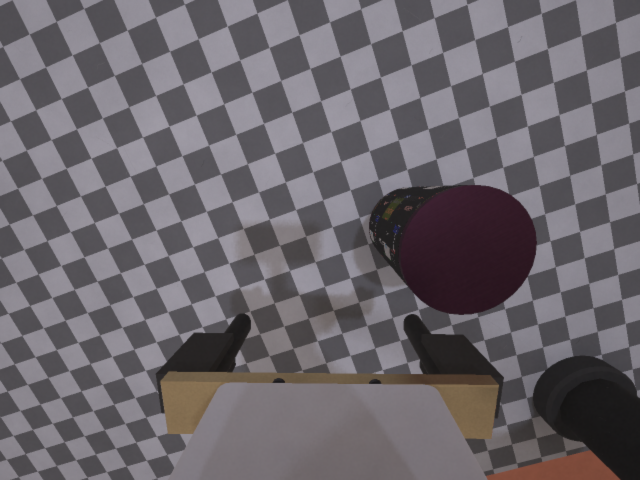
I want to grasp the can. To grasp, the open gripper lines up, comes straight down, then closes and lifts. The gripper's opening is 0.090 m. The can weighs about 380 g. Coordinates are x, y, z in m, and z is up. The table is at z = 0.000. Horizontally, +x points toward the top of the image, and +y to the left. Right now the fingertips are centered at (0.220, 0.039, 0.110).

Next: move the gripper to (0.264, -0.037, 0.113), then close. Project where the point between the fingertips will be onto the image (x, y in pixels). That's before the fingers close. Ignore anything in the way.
(468, 252)

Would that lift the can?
No

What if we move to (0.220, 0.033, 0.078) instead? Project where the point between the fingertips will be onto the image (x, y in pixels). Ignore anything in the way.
(335, 300)

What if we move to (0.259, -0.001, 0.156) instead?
(432, 293)
